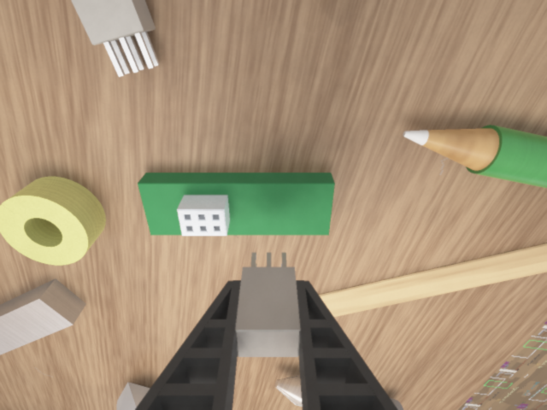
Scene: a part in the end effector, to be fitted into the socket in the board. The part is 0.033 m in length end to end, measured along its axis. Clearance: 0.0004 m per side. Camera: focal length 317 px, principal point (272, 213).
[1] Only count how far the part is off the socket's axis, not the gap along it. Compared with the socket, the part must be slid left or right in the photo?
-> Left

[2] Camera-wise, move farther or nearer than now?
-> Nearer

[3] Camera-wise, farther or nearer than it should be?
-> Farther
